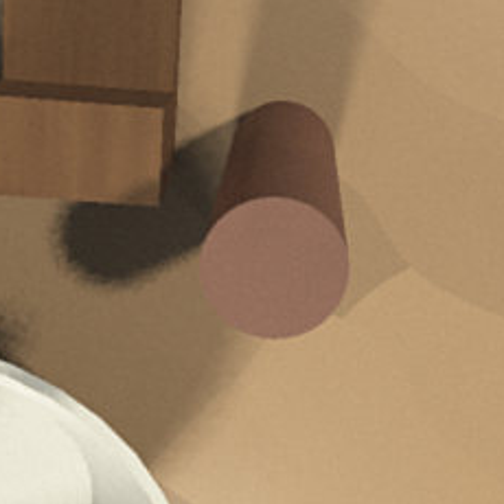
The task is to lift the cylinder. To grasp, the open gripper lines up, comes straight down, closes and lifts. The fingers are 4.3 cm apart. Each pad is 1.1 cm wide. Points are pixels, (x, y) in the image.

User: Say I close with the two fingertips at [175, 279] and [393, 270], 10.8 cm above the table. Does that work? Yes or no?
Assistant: No
